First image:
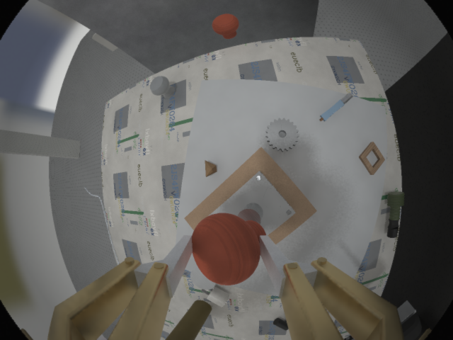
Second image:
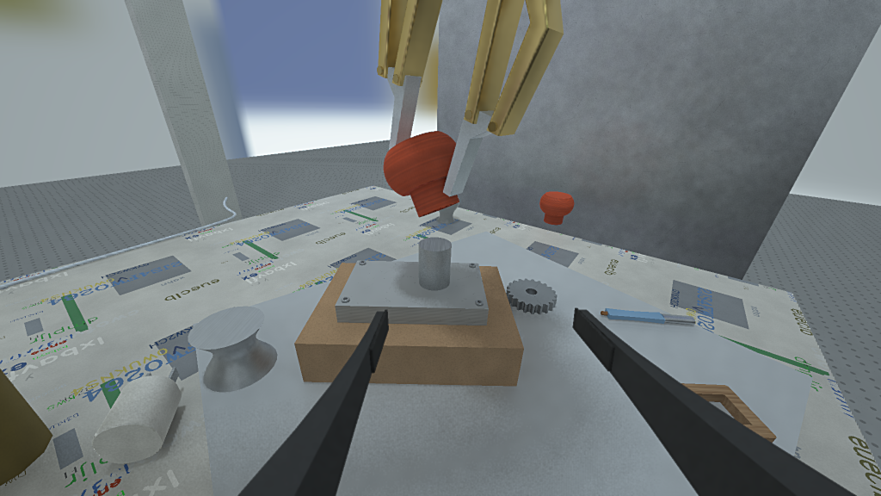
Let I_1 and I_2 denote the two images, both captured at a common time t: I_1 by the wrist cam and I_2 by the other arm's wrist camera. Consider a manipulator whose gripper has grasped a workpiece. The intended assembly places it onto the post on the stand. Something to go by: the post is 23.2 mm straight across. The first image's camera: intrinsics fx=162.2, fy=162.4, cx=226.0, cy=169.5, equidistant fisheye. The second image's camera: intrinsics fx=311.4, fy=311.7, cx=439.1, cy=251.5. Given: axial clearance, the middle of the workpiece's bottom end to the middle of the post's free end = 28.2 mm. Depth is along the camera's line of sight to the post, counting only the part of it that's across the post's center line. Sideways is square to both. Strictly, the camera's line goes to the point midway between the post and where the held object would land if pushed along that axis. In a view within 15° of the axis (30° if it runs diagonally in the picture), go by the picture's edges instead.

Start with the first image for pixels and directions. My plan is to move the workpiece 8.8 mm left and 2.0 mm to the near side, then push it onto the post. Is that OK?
Not yet. Tilt the workpiece's rear end 28° right and 12° to the near side, pivoting on its leading end. Then make that move, and guide it straight on.
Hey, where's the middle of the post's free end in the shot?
x=248, y=220
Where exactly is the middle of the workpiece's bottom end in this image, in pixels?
x=252, y=237
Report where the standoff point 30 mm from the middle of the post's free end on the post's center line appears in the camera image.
x=242, y=231
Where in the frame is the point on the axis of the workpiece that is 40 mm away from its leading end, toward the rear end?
x=211, y=254
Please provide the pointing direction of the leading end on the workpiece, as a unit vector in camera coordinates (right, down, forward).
[0.73, 0.01, 0.69]
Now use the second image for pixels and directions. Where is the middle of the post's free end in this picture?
x=435, y=243
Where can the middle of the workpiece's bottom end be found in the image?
x=439, y=209
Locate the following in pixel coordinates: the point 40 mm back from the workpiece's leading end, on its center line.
x=416, y=149
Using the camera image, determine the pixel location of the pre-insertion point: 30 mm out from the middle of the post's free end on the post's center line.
x=435, y=202
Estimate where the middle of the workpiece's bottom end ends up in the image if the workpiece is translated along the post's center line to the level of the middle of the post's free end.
x=438, y=249
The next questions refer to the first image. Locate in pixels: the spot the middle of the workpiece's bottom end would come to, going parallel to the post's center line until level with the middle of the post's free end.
x=256, y=226
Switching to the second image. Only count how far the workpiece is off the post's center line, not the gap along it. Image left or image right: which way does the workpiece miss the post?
Image right
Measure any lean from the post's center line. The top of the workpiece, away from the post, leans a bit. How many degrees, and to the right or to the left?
22° to the left
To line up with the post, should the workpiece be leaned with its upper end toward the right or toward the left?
Its upper end should be leaned toward the right.
